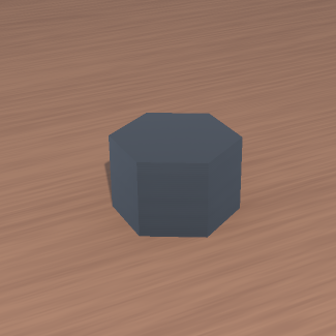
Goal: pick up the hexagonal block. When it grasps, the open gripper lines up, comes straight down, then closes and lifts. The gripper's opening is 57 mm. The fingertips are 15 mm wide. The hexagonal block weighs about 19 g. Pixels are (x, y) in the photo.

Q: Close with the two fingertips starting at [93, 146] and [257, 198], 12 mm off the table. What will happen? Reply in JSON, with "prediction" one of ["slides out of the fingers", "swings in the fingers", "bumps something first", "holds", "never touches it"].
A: {"prediction": "holds"}
